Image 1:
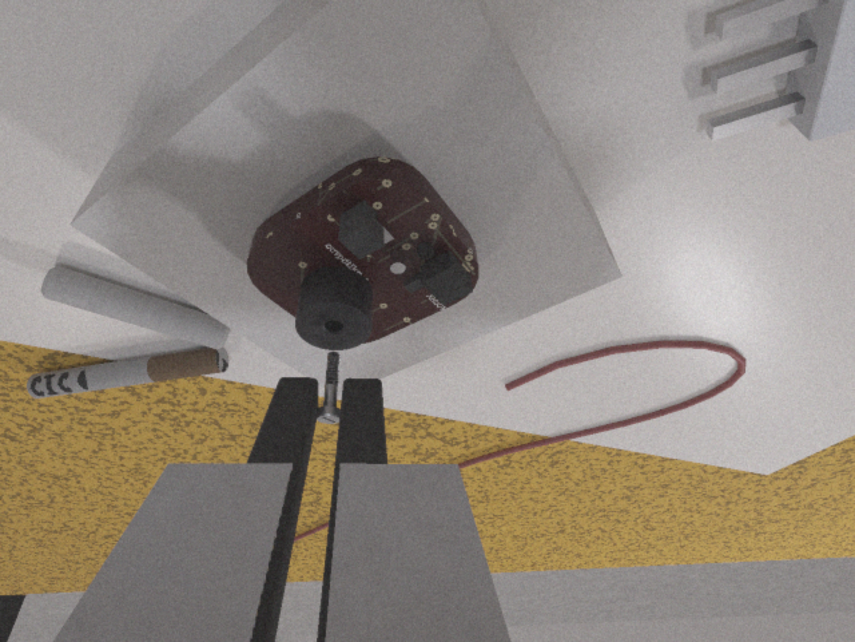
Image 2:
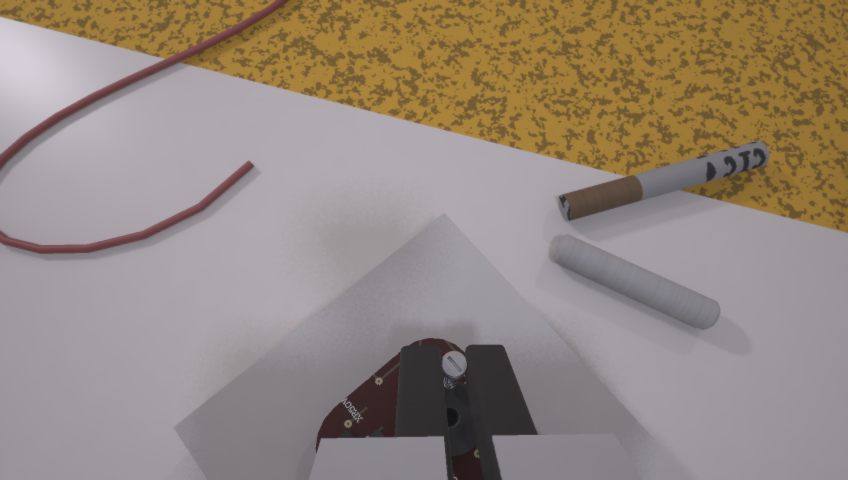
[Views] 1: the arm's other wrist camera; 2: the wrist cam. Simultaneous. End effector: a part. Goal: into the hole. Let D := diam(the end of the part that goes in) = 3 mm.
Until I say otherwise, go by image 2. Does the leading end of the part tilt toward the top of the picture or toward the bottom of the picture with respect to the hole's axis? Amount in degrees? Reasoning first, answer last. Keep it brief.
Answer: Leading end at (449,382)
10 mm back along its center line: (452,371)
If it were straight, that would be at (452,379)
The difference has a component of 7.8 px toward the top of the picture
At about 4.76 px/mm, that's 7.8 / 4.76 = 1.6 mm
Its back end leans asin(1.6 / 10) = 9° that way, so its leading end points toward the bottom of the picture
=> 9 deg down
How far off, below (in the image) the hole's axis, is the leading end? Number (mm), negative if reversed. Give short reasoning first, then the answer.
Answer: Leading end at (449,382), hole at (449,417)
Gap along the axis ≈ 1.6 mm
Pushed straight in, it lands at (449,383)
Its miss has a component of 33.9 px toward the top of the picture
Scale that way ≈ 4.46 px/mm
Offset = 33.9 / 4.46 = 7.6 mm
=> -7.6
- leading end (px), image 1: (333,354)
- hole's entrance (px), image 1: (333,327)
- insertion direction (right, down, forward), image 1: [-0.03, -0.76, 0.65]
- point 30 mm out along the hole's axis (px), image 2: (460,414)
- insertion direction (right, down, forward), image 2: [-0.01, 0.33, 0.94]
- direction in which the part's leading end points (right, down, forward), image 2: [-0.02, 0.48, 0.88]
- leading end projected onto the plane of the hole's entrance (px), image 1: (334,348)
